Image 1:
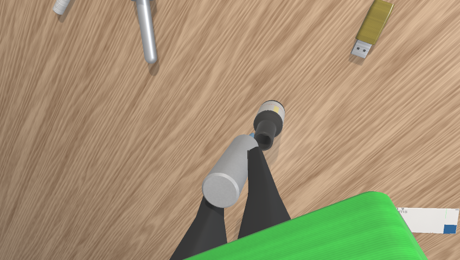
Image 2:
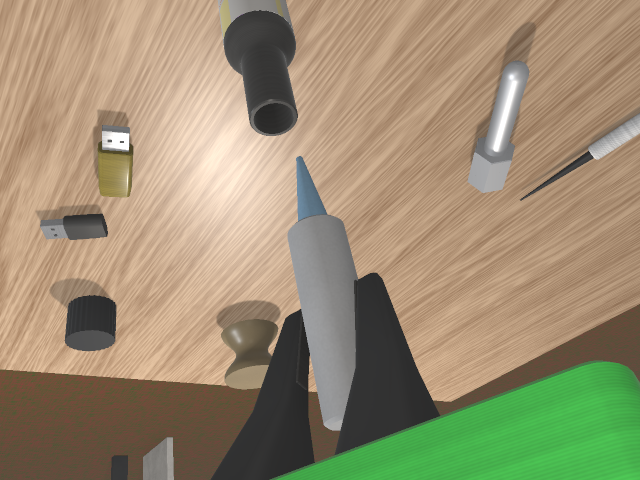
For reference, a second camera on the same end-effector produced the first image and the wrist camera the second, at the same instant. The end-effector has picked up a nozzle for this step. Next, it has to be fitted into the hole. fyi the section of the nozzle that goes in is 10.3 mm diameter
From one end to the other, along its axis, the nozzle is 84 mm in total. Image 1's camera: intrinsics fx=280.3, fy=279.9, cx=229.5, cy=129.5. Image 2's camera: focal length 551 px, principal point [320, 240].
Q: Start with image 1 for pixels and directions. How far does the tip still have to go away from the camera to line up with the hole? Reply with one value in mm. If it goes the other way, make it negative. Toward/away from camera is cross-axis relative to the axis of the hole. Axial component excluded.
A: 7
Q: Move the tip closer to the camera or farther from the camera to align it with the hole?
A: farther
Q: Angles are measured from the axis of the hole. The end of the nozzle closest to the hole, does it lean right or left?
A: It leans right.
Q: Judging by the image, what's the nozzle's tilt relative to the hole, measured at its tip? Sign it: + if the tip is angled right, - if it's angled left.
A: 2°
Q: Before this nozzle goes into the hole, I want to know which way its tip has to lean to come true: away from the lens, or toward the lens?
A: Toward the lens
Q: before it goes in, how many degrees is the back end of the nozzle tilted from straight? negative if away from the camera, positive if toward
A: +4°
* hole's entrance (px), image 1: [262, 141]
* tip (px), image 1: [252, 133]
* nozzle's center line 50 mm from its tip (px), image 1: [237, 161]
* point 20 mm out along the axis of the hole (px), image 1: [258, 153]
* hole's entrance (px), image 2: [273, 119]
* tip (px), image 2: [299, 158]
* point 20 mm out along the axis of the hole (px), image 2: [282, 165]
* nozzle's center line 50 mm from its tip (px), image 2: [330, 297]
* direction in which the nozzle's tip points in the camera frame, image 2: [-0.19, -0.84, 0.50]
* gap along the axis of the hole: 9 mm
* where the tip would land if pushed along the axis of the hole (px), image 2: [294, 137]
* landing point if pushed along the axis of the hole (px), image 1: [254, 129]
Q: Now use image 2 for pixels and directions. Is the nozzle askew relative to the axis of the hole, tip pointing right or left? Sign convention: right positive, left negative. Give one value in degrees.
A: -1
